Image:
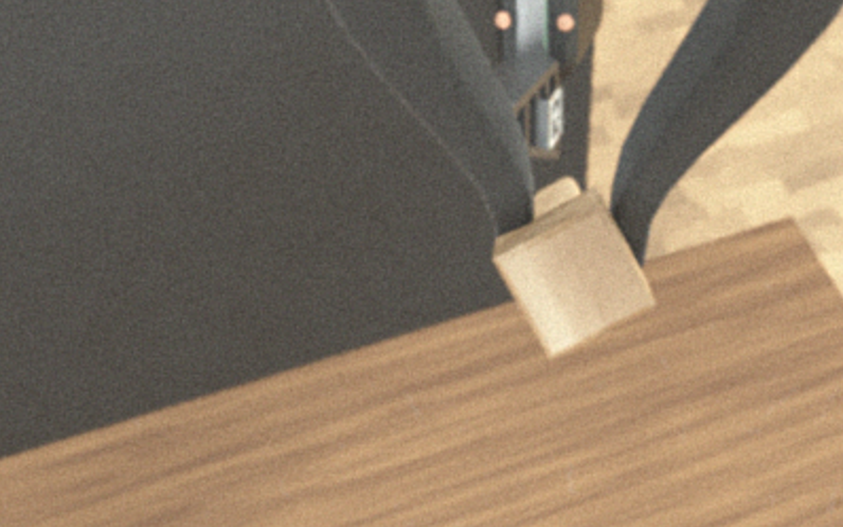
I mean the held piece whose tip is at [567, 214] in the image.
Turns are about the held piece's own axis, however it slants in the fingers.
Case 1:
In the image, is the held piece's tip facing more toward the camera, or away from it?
Away

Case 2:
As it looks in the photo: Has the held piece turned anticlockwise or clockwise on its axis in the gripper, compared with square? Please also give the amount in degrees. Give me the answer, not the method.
Anticlockwise, 28°

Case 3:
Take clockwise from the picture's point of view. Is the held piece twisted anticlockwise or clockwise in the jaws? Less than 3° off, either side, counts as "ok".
Anticlockwise
